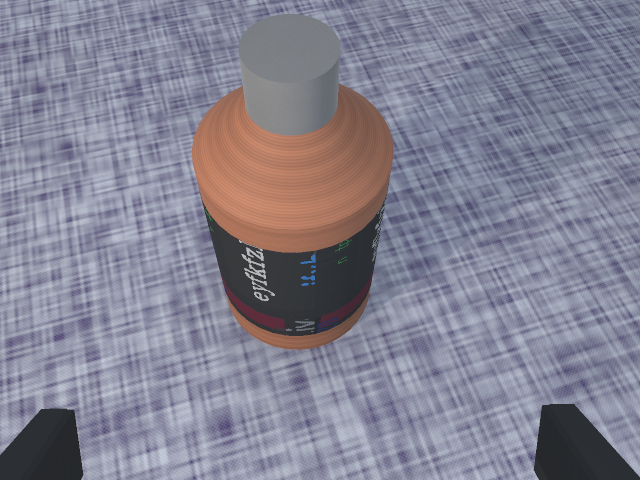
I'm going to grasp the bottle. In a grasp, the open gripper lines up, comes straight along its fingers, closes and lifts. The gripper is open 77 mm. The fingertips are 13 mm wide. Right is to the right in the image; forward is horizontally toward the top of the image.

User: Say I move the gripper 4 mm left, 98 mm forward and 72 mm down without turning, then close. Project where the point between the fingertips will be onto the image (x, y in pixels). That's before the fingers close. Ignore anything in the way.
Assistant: (301, 210)

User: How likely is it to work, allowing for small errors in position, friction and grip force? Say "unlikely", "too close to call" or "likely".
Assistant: likely

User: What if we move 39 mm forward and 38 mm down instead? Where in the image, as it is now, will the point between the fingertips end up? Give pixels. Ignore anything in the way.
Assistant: (311, 320)

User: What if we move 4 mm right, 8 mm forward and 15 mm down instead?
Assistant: (329, 418)
